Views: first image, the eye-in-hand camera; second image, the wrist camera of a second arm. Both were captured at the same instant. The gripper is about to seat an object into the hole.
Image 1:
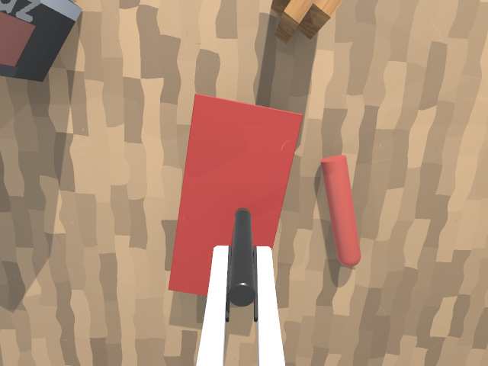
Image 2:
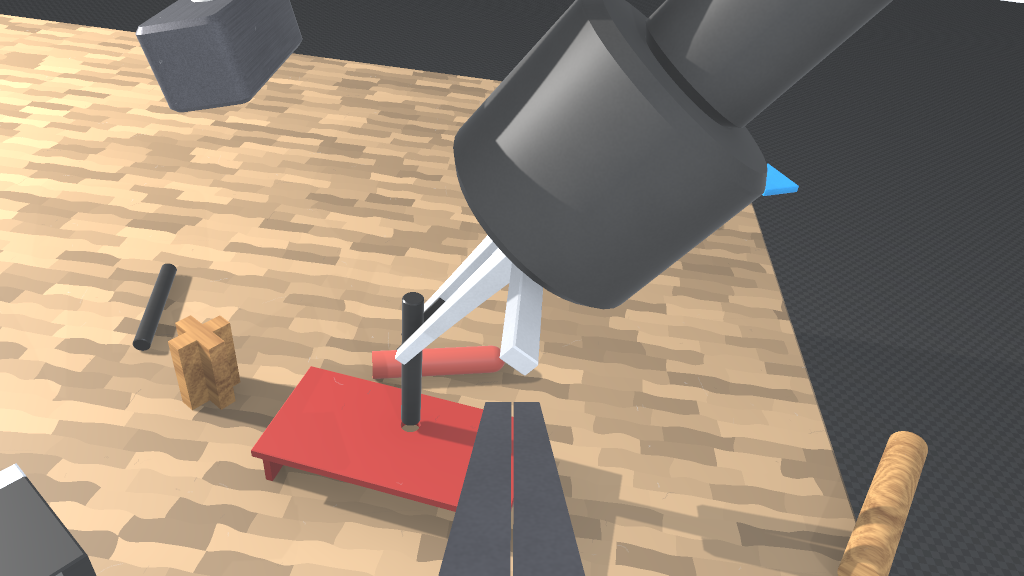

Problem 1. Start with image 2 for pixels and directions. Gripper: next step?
It's lined up and straight, so slide it straight in.
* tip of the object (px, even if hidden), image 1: (243, 217)
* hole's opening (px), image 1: (242, 215)
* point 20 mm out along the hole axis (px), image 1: (242, 231)
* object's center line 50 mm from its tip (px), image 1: (242, 271)
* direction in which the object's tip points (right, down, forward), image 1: [-0.01, -0.26, 0.97]
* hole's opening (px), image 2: (410, 424)
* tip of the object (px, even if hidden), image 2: (410, 419)
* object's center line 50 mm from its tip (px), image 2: (412, 325)
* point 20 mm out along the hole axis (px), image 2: (411, 389)
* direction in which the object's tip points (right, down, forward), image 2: [-0.10, 0.80, 0.59]
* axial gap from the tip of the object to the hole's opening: 3 mm
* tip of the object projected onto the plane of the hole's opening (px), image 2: (410, 424)
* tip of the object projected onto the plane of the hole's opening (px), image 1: (243, 215)
